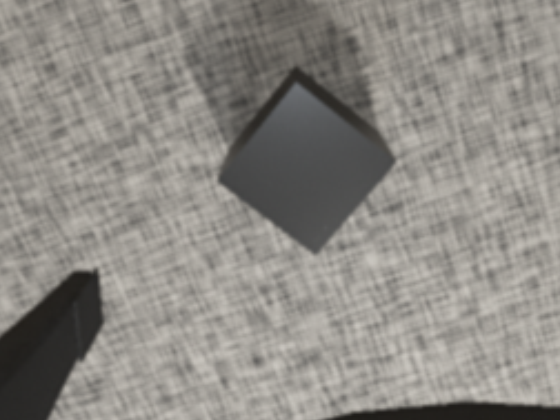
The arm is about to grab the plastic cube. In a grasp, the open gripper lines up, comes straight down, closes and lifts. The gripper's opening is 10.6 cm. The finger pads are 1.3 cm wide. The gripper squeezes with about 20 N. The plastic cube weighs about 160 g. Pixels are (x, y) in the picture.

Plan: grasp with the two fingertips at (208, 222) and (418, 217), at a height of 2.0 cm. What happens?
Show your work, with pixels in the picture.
Way in: clear.
The fingers overlap it by 3.7 cm from their tips.
They meet a corner or a slope.
That's too steep for friction to hold.
Answer: It slips out as the fingers close.
